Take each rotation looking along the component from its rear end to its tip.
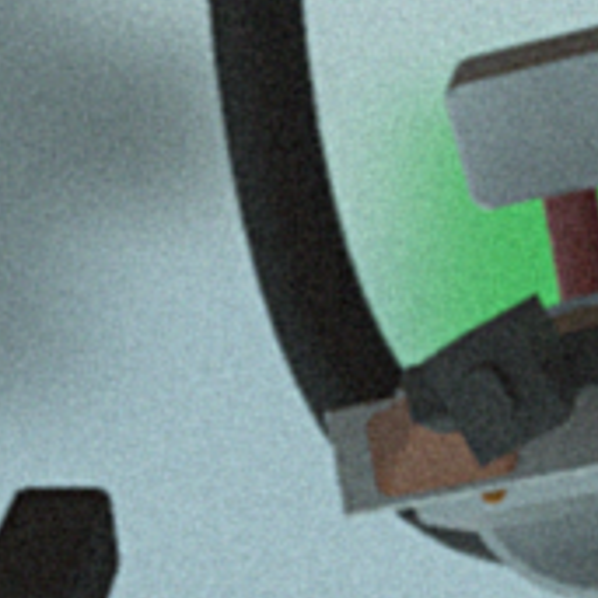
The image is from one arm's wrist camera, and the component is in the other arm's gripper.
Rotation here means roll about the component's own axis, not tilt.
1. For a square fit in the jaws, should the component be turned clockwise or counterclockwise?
Counterclockwise
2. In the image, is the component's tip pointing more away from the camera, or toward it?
Toward
